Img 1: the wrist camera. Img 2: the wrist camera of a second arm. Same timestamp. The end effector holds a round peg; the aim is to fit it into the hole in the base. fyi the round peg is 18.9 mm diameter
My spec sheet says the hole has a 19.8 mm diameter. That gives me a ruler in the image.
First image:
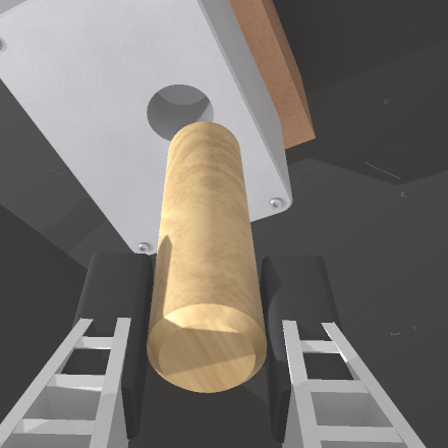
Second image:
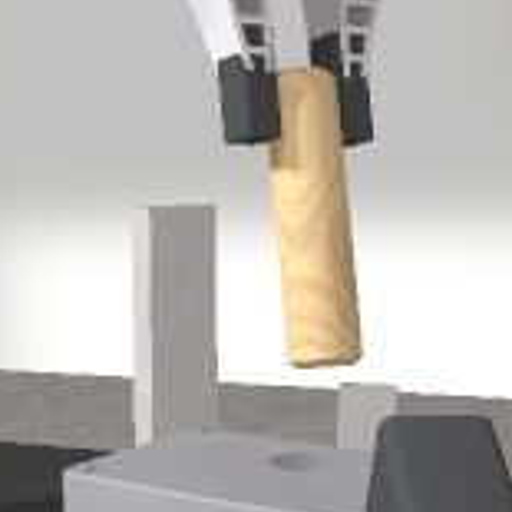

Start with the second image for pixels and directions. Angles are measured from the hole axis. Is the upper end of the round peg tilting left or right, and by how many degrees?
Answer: Left, 5 degrees

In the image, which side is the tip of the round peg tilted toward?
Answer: Right

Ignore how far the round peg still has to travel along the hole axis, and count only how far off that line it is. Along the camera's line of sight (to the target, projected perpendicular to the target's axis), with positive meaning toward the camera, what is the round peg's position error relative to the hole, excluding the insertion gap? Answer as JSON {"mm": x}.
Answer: {"mm": -6}

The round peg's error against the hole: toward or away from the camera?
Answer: Away

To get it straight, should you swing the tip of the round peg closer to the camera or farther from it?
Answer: farther

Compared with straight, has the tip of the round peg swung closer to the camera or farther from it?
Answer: closer
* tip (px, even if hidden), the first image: (204,152)
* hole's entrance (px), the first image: (180,114)
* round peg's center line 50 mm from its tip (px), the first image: (205,264)
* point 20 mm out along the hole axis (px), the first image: (177,154)
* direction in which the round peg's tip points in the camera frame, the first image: [0.02, -0.54, 0.84]
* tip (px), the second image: (326,367)
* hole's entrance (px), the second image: (307,461)
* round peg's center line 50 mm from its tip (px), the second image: (307,168)
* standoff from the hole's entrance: 23 mm
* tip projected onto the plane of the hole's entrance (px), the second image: (324,455)
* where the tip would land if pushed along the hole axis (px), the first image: (205,107)
